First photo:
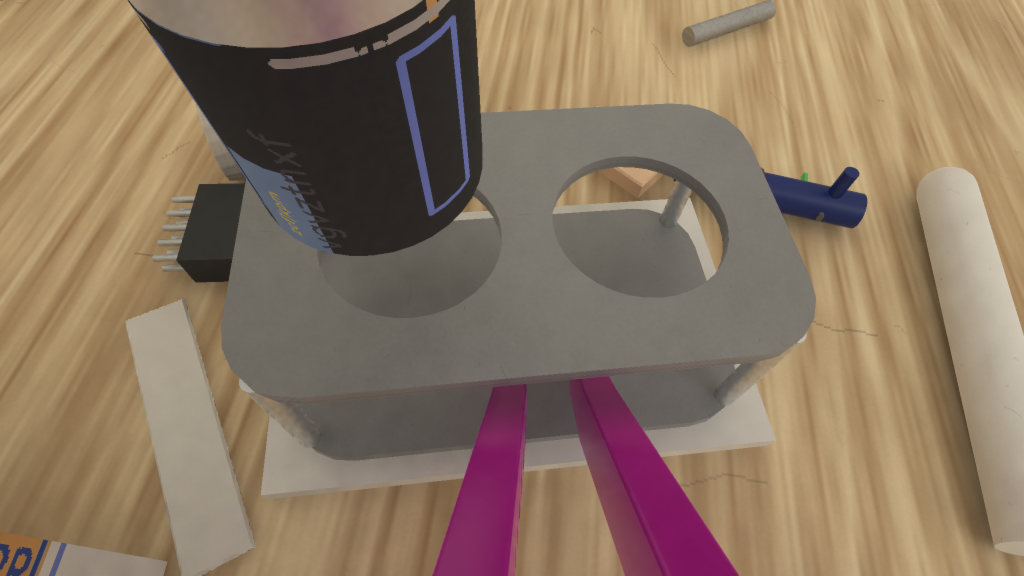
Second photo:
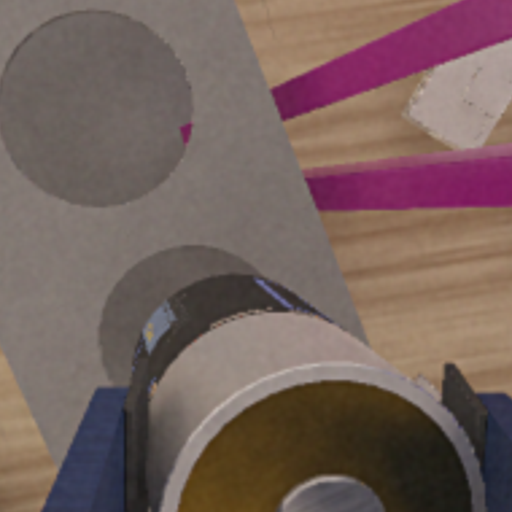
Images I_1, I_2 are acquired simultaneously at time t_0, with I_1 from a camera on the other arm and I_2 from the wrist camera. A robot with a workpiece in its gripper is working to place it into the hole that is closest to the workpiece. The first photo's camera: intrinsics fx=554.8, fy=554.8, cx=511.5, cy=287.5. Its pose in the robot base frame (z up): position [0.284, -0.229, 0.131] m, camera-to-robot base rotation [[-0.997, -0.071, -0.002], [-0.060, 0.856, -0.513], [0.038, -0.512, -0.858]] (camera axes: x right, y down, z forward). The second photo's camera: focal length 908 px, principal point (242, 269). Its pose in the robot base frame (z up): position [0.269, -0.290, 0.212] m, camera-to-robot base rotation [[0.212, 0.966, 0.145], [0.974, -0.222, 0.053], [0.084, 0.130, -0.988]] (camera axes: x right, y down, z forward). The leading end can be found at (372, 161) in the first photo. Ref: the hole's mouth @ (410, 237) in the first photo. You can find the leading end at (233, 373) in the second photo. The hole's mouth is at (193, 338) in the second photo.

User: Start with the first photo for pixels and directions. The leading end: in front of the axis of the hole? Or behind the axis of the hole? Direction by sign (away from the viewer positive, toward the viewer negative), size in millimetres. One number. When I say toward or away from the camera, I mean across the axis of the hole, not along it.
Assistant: -5
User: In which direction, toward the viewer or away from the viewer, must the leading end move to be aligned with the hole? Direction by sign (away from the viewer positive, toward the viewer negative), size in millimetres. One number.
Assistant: 5
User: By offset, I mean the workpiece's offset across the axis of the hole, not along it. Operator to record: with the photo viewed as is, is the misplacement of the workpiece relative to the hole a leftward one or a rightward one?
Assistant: Leftward
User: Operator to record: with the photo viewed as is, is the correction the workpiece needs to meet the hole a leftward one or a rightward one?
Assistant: Rightward
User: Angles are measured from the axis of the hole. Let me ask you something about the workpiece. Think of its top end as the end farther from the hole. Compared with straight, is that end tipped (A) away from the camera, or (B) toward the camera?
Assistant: B
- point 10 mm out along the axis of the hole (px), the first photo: (403, 204)
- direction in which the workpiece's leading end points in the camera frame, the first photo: [-0.01, 0.45, 0.89]
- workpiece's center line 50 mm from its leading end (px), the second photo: (302, 487)
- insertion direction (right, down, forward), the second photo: [-0.08, -0.13, 0.99]
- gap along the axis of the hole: 26 mm
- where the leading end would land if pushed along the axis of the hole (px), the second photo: (223, 340)
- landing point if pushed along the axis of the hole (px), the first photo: (397, 259)
